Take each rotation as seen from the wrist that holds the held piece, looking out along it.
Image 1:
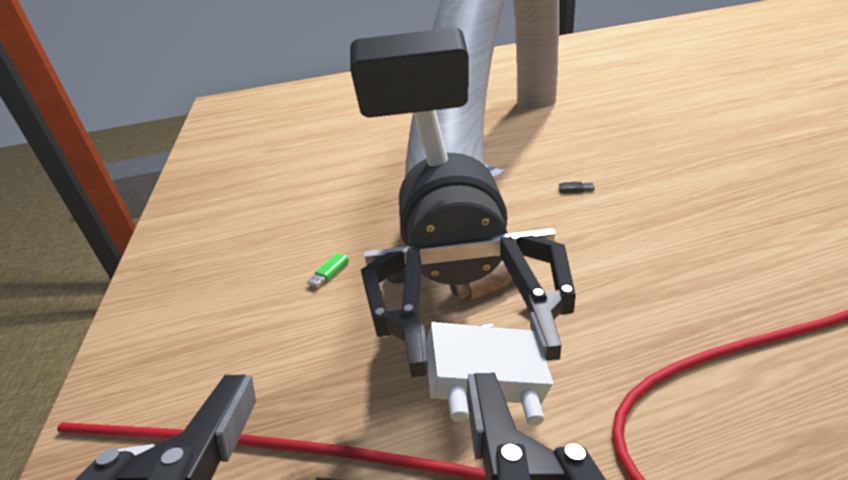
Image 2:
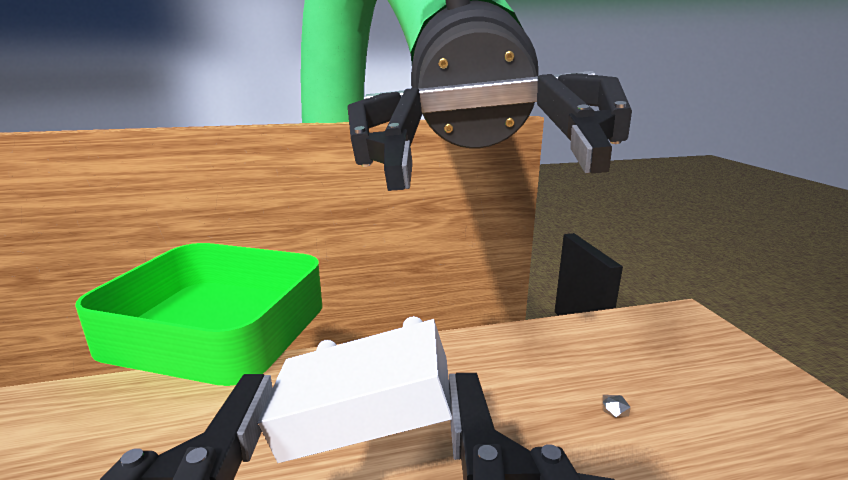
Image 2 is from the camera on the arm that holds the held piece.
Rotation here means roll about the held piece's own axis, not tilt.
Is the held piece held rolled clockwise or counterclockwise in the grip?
Counterclockwise
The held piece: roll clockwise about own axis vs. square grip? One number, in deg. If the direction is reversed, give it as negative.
-16.6
